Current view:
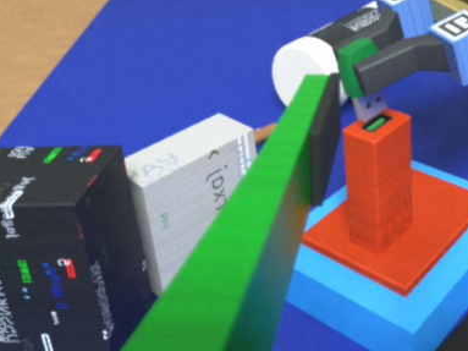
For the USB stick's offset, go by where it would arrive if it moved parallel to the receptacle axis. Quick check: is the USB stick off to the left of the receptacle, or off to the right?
It's off to the left.

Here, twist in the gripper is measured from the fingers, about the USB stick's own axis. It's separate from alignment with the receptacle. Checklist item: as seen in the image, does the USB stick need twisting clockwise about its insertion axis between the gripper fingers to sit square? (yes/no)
Yes

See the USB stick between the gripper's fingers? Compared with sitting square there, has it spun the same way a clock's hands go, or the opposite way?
It has spun the opposite way to a clock's hands, by 14.0°.

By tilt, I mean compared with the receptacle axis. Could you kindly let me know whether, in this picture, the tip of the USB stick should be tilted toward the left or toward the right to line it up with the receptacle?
The tip should be tilted toward the left.

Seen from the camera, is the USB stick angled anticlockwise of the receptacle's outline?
No

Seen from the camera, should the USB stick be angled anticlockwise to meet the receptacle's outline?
Yes

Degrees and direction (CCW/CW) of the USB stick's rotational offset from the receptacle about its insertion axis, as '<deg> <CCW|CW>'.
11.7 CW
